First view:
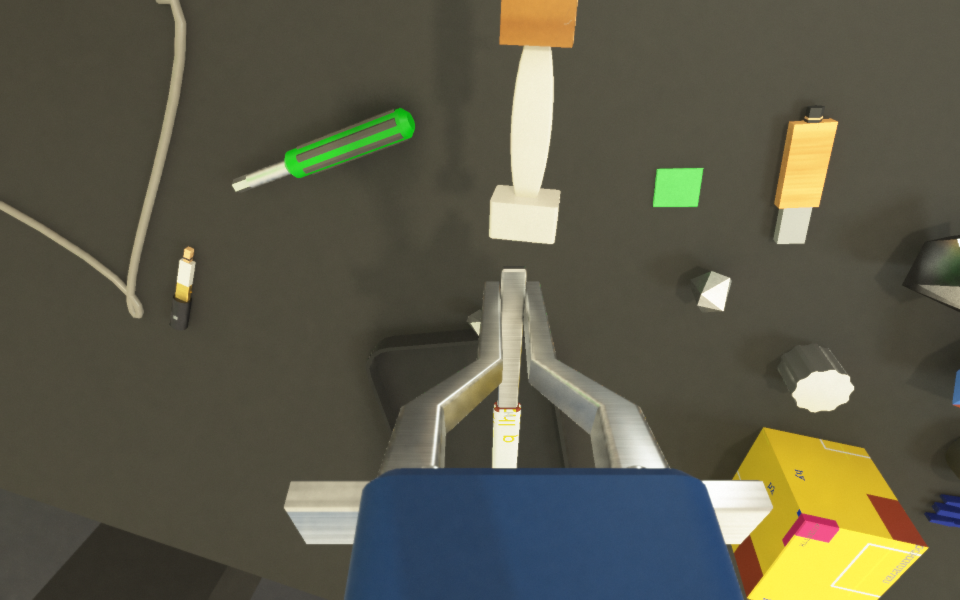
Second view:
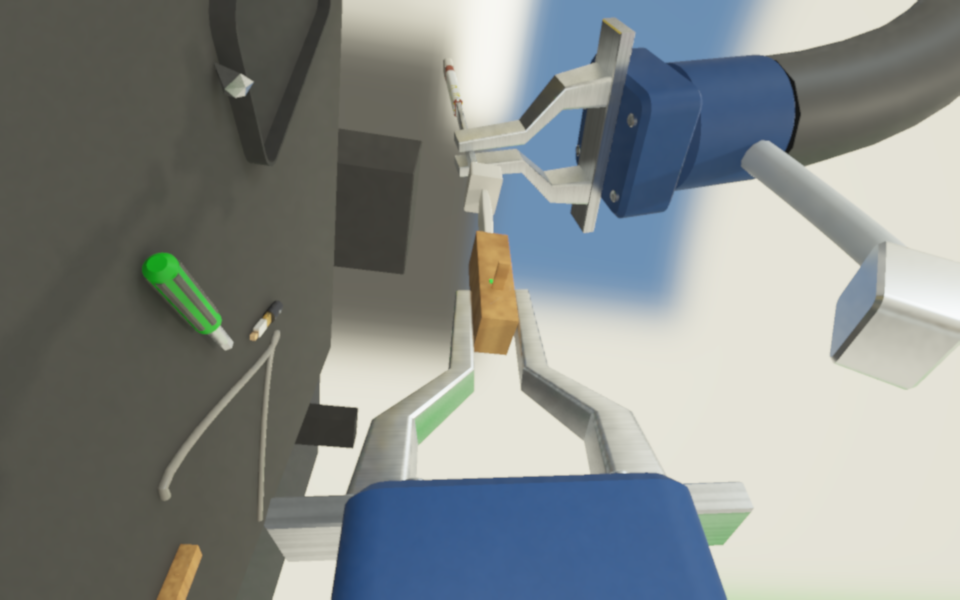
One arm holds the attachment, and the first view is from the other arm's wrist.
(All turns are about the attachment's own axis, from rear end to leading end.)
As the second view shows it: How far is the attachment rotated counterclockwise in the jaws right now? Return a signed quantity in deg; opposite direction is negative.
-10

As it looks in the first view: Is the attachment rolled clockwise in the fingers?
yes

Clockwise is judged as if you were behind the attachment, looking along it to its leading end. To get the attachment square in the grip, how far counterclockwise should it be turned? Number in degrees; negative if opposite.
10

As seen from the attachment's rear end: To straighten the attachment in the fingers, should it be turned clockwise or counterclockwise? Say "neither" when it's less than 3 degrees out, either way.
counterclockwise

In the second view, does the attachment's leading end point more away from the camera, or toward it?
away
